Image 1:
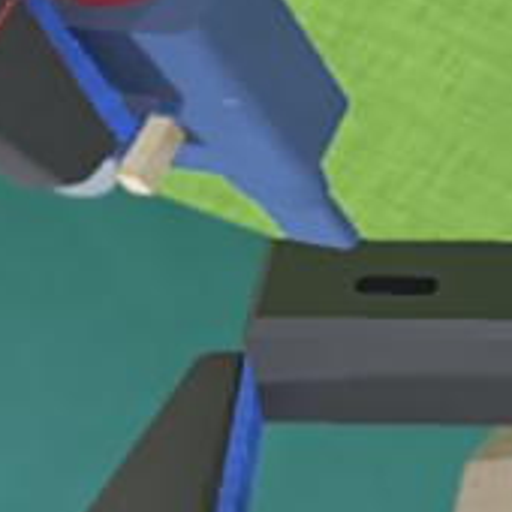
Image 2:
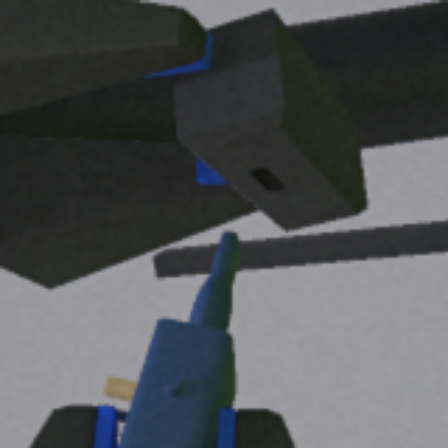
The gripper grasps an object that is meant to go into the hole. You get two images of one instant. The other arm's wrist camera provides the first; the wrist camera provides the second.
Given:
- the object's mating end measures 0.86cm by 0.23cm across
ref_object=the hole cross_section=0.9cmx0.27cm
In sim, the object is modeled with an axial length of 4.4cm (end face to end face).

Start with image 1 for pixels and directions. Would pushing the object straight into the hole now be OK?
Not yet. Tilt the object's rear end 19° to the right and 10° away from the viewer, pivoting on its leading end. Twist it 21° anticlockwise, as seen from its rear end. Shift the object 0.7 cm to the right and 0.3 cm away from the viewer. Then slide it straight in.
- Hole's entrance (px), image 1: x=396, y=285
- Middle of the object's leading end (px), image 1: x=322, y=234
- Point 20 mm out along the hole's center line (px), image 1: x=379, y=134
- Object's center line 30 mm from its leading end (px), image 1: x=146, y=17
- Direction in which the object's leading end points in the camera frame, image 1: [0.29, 0.51, 0.81]
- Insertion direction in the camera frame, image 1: [0.00, 0.71, 0.70]
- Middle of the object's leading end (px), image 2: x=231, y=246
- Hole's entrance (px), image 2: x=267, y=180
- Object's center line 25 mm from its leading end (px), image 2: x=181, y=417
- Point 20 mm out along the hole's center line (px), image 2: x=282, y=315
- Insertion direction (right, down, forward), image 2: [-0.09, -0.95, 0.29]
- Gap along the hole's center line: 1.1 cm
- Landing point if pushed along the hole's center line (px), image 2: x=224, y=172
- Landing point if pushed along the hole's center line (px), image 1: x=336, y=312

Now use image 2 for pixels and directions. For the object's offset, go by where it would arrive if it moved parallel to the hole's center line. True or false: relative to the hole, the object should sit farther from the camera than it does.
True

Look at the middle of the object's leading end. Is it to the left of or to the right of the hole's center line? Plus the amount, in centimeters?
Left, 0.6 cm

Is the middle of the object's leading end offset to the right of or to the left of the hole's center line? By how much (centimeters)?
Left, 0.6 cm
